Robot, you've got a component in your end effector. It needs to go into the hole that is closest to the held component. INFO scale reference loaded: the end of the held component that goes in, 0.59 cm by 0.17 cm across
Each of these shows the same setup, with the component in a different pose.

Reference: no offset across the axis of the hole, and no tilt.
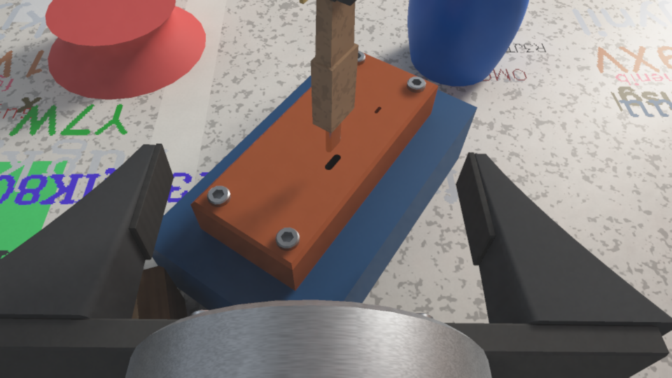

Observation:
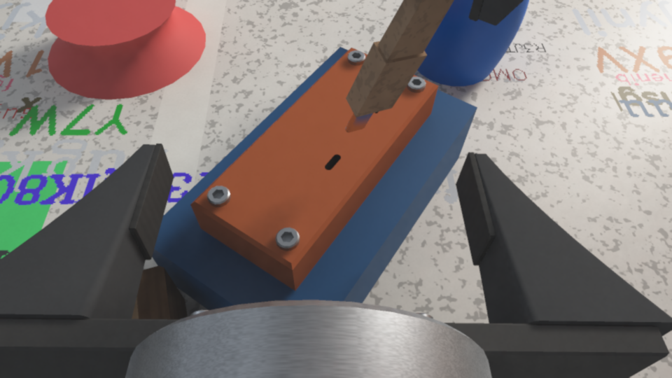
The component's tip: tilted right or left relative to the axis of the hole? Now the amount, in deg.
Left, 15.3 deg

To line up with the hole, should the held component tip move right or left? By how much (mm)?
Left, 5 mm

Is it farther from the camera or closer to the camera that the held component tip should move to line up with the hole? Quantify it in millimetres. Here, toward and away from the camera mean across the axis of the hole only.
Closer, 2 mm

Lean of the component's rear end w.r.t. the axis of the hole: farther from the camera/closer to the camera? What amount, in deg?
Closer, 8.6 deg

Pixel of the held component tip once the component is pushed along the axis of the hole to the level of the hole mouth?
(352, 158)

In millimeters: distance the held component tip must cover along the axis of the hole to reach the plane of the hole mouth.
12 mm

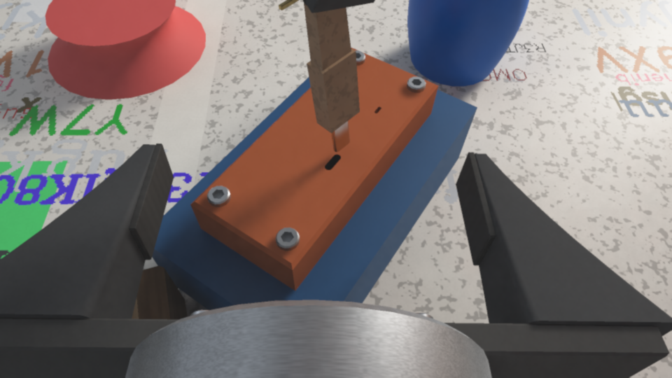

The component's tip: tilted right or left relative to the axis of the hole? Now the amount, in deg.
Right, 6.2 deg

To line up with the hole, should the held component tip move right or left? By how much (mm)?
Left, 2 mm

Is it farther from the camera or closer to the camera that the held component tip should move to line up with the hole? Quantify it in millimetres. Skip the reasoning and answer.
Closer, 4 mm

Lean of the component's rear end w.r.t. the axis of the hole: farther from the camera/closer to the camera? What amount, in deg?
Farther, 1.3 deg

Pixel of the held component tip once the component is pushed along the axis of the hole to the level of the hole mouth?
(341, 151)

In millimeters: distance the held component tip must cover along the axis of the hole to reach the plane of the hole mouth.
2 mm

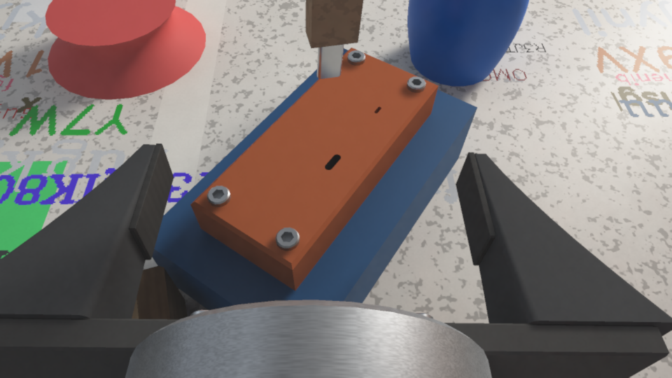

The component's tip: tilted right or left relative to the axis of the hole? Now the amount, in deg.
Left, 2.6 deg

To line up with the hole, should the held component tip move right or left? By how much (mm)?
Right, 1 mm

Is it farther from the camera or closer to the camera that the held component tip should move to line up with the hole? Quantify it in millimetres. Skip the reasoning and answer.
Closer, 4 mm

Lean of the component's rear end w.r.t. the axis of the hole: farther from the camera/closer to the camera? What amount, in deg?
Closer, 2.7 deg

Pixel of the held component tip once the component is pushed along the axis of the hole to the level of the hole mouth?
(328, 151)

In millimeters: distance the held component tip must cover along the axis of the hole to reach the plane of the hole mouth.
28 mm

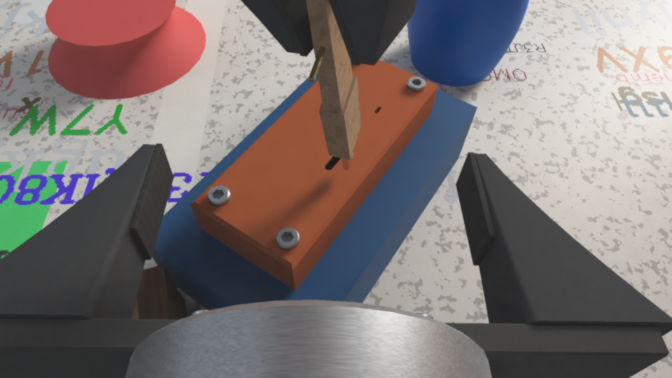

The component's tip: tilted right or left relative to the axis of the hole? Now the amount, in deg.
Right, 6.1 deg

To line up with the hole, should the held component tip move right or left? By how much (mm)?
Left, 4 mm

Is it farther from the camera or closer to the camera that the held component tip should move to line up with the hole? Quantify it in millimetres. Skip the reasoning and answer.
Farther, 2 mm

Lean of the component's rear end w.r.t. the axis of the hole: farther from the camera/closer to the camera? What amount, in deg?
Closer, 10.2 deg

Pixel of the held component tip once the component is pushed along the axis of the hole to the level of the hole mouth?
(347, 168)

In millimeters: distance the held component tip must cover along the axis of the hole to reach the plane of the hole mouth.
3 mm

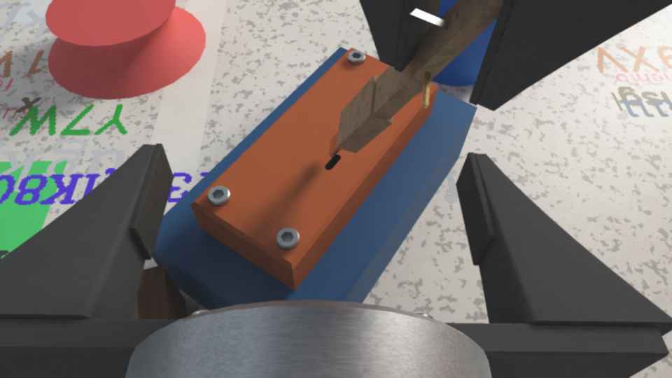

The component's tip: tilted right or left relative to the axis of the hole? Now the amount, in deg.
Left, 21.4 deg

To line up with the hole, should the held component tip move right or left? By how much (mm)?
0 mm

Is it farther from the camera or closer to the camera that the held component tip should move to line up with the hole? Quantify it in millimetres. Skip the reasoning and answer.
Closer, 3 mm

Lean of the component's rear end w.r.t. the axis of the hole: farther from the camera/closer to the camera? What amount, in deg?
Closer, 17.4 deg

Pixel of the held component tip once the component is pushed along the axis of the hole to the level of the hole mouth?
(332, 154)

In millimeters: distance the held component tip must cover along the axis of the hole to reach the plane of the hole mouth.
3 mm

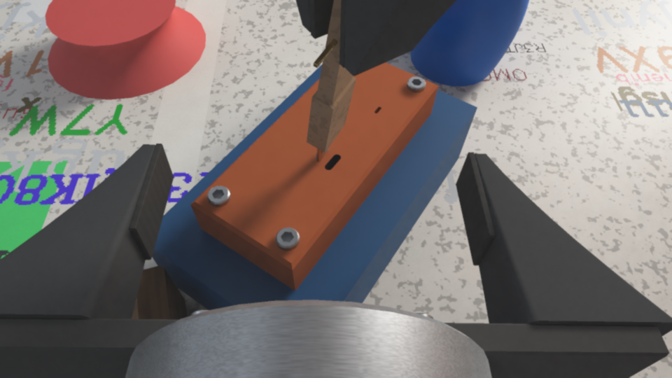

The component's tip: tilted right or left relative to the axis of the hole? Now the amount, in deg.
Left, 5.8 deg

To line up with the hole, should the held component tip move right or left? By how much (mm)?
Right, 3 mm

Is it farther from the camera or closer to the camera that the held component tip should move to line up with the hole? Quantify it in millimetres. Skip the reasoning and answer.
Closer, 2 mm

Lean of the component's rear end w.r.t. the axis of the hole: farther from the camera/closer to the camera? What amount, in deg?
Closer, 9.8 deg

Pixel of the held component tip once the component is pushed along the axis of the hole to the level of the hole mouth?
(322, 155)

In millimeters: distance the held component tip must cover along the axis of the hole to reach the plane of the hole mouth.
0 mm

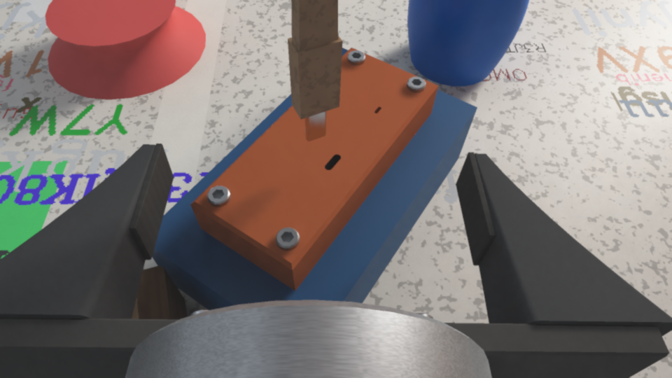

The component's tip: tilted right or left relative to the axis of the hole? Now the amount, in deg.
Left, 0.7 deg

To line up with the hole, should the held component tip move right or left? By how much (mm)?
Right, 5 mm

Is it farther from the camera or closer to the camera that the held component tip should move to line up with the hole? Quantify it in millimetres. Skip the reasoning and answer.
Closer, 1 mm

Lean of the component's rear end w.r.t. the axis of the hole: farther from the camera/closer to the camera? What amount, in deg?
Farther, 0.8 deg

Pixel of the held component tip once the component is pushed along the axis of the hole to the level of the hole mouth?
(316, 158)

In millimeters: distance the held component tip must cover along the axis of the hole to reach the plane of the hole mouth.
9 mm
